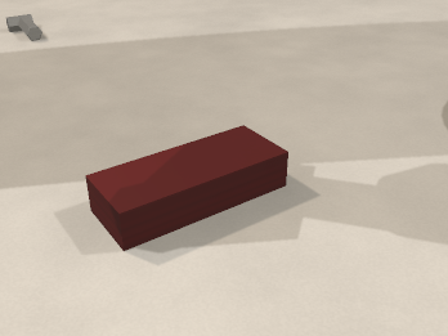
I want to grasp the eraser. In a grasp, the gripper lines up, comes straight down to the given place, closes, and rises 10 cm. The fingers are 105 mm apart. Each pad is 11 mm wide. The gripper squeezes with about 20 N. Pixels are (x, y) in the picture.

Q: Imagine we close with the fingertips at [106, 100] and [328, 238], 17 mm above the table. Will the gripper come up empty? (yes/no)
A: yes
